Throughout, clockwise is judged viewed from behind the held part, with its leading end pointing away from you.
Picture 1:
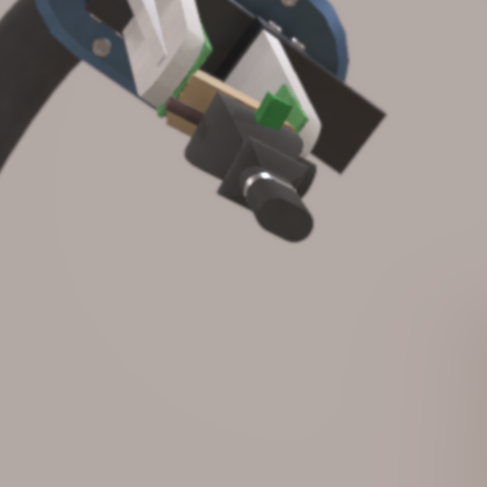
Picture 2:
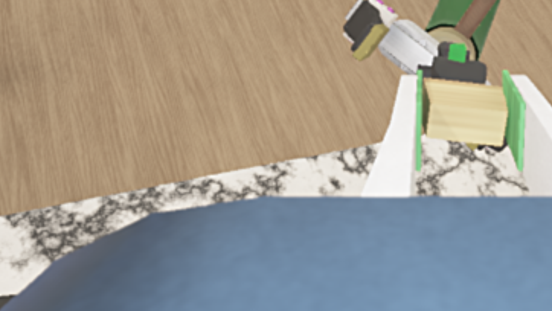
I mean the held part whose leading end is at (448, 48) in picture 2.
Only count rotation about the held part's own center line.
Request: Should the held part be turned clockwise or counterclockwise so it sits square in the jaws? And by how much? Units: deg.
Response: counterclockwise, 7°

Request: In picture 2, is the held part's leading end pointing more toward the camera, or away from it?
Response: away
